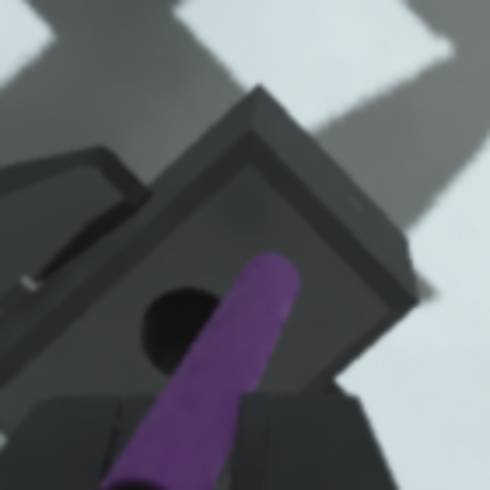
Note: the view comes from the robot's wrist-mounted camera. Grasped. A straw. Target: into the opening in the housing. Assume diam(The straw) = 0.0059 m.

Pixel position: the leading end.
x=270, y=282

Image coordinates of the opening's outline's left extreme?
x=140, y=326

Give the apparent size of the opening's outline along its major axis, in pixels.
100 px

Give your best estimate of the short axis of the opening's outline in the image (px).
93 px

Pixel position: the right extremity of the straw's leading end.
x=298, y=287

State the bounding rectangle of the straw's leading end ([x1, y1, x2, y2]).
[241, 253, 299, 311]

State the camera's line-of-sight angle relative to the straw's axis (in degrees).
11 deg

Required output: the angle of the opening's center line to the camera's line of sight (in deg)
18 deg

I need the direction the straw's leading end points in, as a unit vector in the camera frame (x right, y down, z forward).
[-0.03, -0.01, 1.00]

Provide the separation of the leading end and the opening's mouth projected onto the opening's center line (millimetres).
11 mm

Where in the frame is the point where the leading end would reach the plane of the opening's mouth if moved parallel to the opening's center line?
x=272, y=253

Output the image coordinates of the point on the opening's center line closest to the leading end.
x=182, y=368

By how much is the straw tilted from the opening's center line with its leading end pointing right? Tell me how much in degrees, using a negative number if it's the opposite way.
5

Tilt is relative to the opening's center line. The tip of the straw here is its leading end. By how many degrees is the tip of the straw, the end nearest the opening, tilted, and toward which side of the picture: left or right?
5° to the right

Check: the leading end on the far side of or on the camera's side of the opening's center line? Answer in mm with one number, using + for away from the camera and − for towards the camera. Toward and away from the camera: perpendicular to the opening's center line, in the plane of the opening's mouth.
-11

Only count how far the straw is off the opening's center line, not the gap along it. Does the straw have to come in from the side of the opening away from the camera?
No

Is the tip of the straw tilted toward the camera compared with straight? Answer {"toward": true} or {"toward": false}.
{"toward": false}

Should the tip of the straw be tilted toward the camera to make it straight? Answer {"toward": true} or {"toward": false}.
{"toward": true}

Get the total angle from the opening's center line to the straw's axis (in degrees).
8 deg
